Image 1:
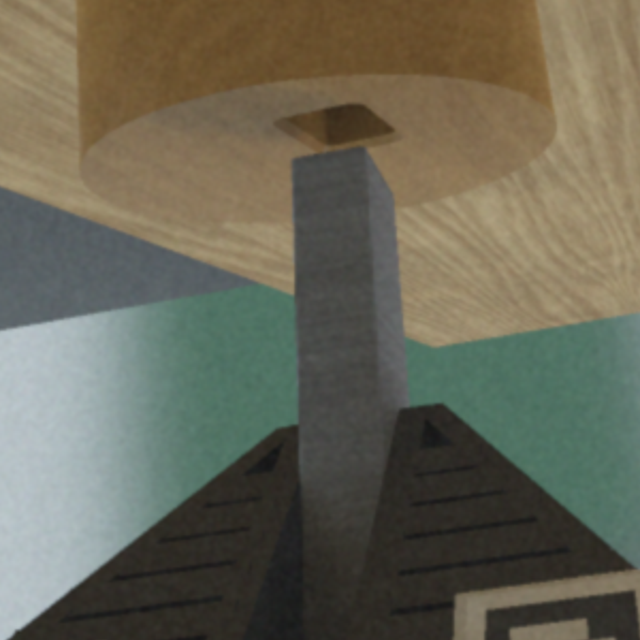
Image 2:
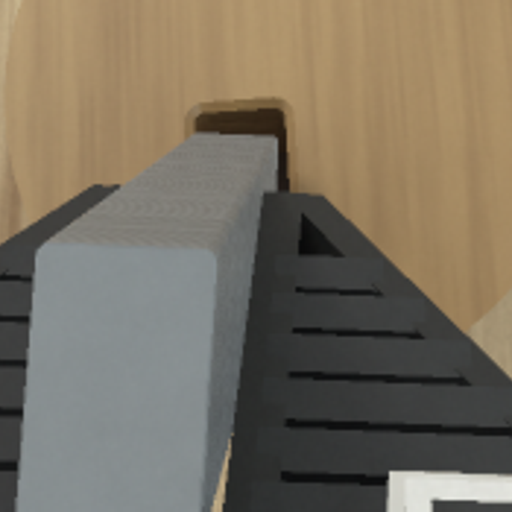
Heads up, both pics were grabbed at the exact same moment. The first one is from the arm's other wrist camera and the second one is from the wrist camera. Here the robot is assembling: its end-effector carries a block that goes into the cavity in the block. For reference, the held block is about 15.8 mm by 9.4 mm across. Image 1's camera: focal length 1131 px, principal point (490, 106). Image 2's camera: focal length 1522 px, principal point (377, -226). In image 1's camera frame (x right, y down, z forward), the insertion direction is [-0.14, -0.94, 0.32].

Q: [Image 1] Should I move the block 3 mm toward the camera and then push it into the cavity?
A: No. That move goes the wrong way. Swing the block's back end 2.5 degrees right and 9.8 degrees away from the camera, pivoting on its tip. Roll it 6.6 degrees counterclockwise, as seen from its back end. Move the block 3 mm away from the camera. Then push it straight in.
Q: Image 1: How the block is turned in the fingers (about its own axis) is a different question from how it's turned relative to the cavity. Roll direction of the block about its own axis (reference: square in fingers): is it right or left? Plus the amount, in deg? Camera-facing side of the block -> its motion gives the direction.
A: 0.0 degrees
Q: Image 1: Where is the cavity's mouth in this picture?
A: (341, 130)
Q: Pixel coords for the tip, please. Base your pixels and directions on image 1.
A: (344, 177)
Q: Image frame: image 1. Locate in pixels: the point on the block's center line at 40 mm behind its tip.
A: (361, 502)
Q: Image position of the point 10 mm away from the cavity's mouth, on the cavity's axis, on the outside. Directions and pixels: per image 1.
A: (348, 203)
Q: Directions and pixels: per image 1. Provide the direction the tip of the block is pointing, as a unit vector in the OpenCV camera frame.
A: [-0.11, -0.87, 0.48]
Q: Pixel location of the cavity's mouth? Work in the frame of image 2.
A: (242, 184)
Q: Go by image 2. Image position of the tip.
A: (230, 209)
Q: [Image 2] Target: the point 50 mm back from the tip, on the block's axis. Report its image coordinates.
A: (184, 288)
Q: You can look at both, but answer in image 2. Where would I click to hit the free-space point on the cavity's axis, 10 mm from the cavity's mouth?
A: (237, 177)
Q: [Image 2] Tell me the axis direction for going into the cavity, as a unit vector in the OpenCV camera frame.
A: [-0.03, 0.34, 0.94]
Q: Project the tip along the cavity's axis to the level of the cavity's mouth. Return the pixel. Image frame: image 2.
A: (234, 214)
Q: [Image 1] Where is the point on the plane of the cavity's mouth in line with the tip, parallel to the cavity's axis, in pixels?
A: (339, 123)
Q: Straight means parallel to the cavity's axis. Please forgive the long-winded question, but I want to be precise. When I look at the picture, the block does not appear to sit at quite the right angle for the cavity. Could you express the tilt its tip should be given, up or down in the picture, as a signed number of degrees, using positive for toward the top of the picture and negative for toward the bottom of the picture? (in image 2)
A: -10.1°
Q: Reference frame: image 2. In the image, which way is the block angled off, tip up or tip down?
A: Tip up
